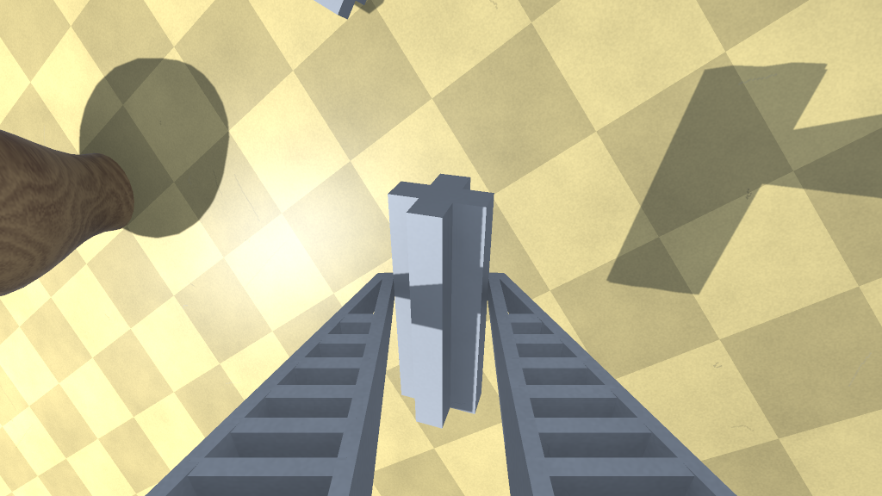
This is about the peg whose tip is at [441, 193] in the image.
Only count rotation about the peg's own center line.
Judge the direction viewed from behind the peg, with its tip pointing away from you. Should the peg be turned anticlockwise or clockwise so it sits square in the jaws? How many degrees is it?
Clockwise, 18 degrees
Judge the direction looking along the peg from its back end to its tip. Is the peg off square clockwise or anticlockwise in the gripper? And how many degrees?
Anticlockwise, 18 degrees
